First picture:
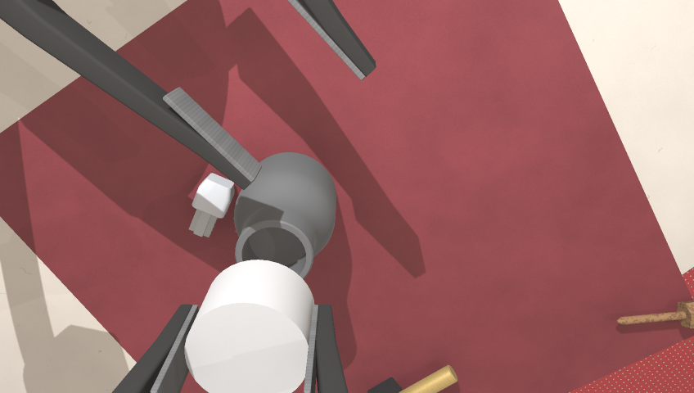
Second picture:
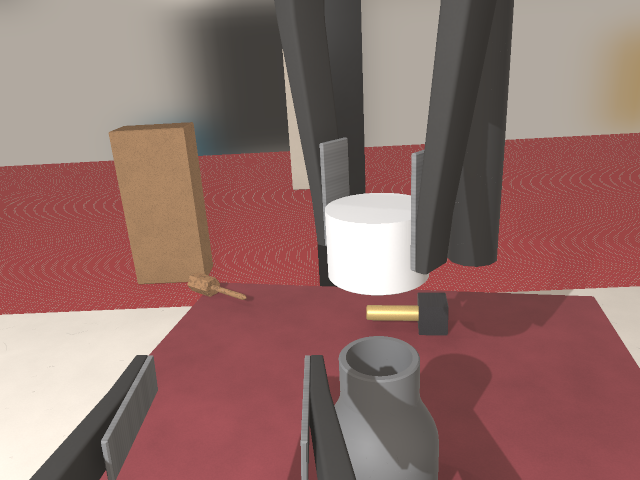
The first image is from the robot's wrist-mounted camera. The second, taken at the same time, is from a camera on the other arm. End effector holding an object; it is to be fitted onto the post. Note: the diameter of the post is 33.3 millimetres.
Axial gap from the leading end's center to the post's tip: 37.3 mm
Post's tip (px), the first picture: [274, 256]
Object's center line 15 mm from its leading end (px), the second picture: [377, 236]
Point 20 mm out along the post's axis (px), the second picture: [378, 313]
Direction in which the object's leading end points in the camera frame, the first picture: [0.00, -0.35, 0.94]
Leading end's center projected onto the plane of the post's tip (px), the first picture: [274, 257]
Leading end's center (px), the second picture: [378, 273]
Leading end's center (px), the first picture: [260, 307]
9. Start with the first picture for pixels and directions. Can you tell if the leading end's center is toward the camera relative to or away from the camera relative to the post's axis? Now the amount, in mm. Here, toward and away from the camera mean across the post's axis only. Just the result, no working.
Away, 0.5 mm
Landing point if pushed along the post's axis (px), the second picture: [379, 355]
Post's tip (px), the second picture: [379, 356]
